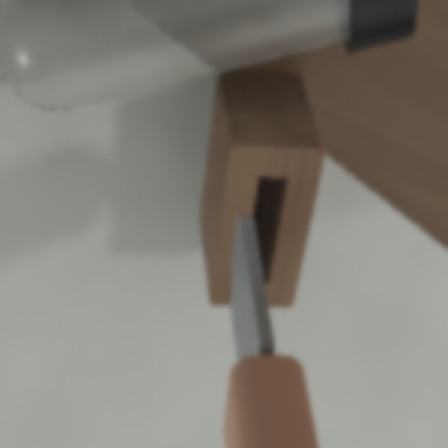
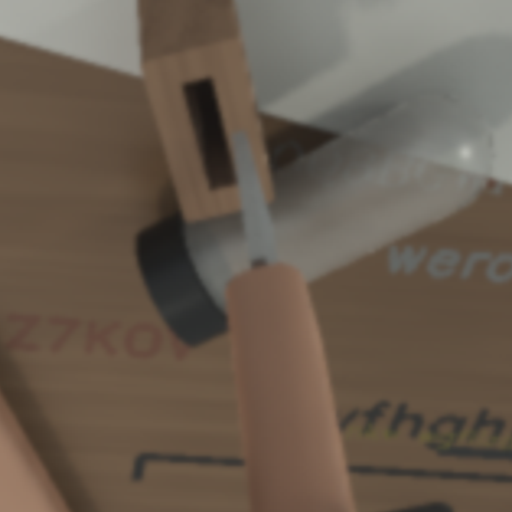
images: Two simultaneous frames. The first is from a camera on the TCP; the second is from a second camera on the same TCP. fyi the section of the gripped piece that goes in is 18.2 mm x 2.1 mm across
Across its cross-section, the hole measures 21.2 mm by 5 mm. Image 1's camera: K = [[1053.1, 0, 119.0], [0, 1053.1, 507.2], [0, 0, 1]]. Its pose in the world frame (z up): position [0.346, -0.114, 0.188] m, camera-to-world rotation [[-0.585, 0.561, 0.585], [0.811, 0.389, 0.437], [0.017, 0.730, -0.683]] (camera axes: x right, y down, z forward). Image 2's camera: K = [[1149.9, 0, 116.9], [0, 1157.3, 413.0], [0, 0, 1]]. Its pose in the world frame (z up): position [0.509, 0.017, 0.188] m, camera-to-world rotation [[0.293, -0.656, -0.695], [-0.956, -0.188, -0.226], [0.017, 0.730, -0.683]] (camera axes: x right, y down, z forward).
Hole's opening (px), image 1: [264, 232]
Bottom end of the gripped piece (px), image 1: [237, 236]
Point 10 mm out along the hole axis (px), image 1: [270, 264]
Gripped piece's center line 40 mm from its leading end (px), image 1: [261, 397]
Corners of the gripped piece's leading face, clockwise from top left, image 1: [236, 216], [242, 216], [238, 255], [232, 255]
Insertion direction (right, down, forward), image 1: [-0.02, -0.73, 0.68]
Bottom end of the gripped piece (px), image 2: [248, 153]
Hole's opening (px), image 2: [210, 136]
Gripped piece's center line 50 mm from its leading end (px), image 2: [281, 363]
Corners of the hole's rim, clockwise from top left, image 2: [180, 84], [212, 76], [238, 184], [209, 191]
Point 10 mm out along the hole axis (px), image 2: [215, 172]
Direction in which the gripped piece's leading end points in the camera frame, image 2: [-0.01, -0.70, 0.71]
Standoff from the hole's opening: 4.5 mm
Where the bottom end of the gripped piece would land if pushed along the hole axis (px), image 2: [245, 137]
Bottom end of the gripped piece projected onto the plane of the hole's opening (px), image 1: [234, 222]

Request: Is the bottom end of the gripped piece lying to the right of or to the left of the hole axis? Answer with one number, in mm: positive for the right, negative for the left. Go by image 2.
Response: +5.5

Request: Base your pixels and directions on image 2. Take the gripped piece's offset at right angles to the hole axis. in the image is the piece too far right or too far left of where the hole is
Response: too far right

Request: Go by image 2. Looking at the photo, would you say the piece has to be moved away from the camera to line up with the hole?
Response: No

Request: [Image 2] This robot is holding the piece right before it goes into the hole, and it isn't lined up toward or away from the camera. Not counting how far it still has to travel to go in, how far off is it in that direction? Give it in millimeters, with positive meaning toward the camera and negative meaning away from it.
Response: -1.4 mm

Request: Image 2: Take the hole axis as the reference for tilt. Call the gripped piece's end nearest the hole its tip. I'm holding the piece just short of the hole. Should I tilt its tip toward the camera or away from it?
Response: Toward the camera.

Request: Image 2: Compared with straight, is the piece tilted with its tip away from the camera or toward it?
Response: It's tilted with its tip away from the camera.
